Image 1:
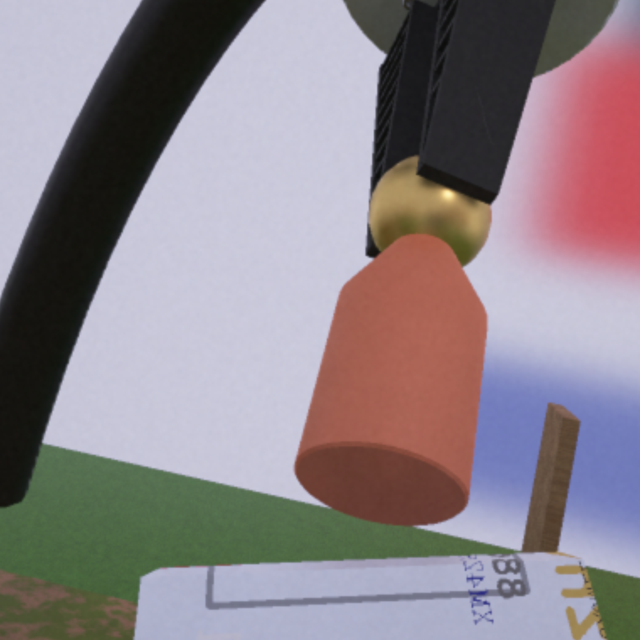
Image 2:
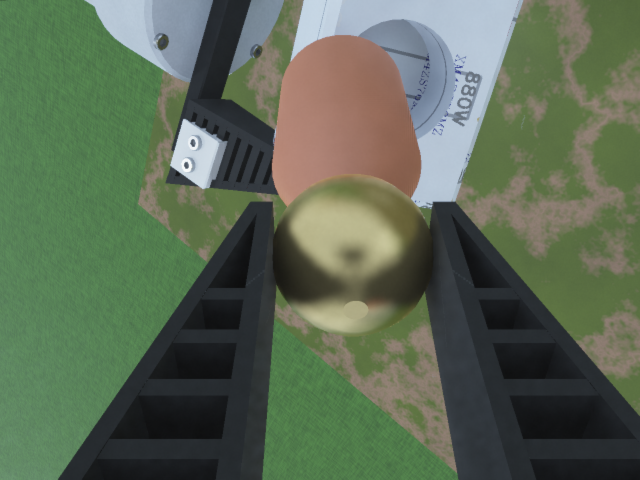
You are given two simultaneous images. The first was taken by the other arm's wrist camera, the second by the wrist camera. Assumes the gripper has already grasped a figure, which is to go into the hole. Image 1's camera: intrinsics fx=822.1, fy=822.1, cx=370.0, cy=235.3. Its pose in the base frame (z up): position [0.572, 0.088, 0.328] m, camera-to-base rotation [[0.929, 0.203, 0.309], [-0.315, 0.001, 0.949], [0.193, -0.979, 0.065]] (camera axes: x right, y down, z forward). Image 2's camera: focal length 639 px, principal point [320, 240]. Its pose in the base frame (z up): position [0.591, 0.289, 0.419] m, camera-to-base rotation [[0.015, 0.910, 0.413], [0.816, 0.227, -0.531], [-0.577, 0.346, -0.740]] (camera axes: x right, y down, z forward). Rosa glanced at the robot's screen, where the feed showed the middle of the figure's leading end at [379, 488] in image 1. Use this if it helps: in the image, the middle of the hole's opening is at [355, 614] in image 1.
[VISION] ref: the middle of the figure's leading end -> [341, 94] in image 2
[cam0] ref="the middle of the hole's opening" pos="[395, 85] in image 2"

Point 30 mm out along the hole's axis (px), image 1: [342, 447]
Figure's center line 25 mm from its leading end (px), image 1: [404, 354]
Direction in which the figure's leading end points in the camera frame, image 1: [-0.18, 0.74, -0.65]
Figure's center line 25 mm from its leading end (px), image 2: [345, 147]
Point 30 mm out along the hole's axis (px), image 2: [438, 112]
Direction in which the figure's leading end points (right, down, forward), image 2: [0.00, -0.60, 0.80]
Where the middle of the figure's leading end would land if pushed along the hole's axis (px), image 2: [331, 84]
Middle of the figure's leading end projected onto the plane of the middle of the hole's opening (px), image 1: [388, 565]
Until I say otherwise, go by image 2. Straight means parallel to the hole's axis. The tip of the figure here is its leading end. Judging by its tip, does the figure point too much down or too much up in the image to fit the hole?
up
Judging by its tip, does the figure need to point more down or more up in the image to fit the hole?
down
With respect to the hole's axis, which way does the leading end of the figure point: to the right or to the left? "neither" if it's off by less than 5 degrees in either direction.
Right
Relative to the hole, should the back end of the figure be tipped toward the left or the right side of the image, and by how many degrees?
Toward the right side, 10 degrees
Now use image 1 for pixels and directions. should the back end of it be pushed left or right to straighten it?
left
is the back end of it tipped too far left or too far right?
right
